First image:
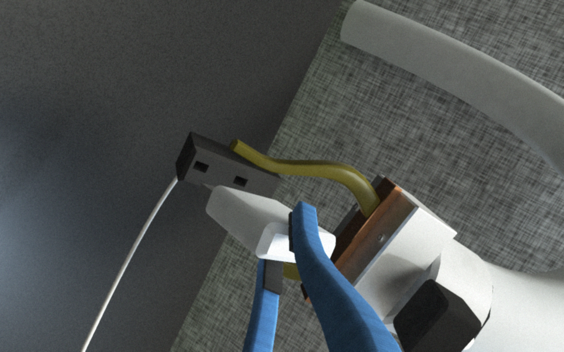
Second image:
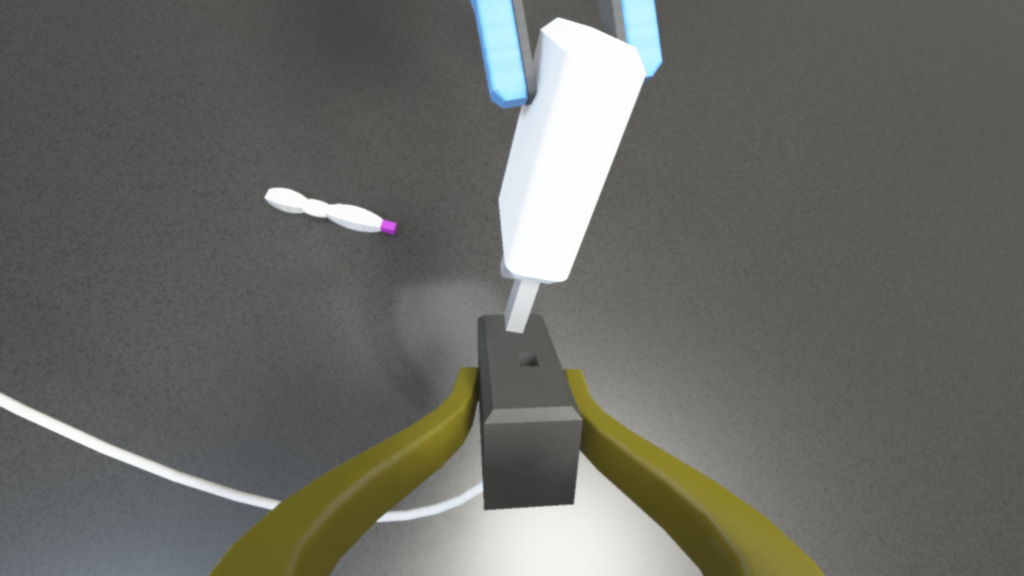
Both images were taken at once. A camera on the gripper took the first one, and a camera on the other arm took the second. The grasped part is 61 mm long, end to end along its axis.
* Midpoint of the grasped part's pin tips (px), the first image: (224, 193)
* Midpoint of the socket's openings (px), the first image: (221, 174)
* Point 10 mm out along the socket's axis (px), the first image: (224, 182)
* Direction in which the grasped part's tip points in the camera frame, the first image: [-0.58, -0.30, 0.76]
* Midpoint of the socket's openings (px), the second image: (522, 338)
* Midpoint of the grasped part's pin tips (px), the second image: (510, 296)
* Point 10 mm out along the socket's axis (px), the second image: (523, 304)
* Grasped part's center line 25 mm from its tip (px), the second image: (536, 209)
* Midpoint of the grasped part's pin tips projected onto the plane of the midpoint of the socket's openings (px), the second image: (508, 341)
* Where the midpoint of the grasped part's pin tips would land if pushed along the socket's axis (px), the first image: (220, 181)

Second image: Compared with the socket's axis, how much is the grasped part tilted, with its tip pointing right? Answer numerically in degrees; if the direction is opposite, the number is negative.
-12.8

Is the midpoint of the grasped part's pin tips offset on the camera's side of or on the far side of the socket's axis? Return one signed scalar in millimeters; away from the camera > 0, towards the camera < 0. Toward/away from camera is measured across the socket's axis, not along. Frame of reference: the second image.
-2.0

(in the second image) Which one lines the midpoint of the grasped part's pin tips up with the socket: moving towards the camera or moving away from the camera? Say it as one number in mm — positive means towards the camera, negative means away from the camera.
-2.0

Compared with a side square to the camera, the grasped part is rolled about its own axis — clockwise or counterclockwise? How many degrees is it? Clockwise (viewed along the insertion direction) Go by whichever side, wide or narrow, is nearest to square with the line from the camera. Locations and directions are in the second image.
13.5 degrees counterclockwise

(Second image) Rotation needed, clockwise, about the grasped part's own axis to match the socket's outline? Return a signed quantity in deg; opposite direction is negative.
0.0

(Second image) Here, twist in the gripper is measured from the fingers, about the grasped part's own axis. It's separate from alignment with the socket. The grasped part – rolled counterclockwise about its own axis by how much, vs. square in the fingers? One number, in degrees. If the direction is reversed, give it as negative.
-5.8

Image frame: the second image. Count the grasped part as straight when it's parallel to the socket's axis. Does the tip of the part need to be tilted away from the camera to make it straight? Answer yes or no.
no

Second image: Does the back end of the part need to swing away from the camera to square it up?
Yes

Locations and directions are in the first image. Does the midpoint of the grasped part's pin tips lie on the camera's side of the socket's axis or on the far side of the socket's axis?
Far side

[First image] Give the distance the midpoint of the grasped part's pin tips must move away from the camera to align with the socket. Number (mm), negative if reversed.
-3.9
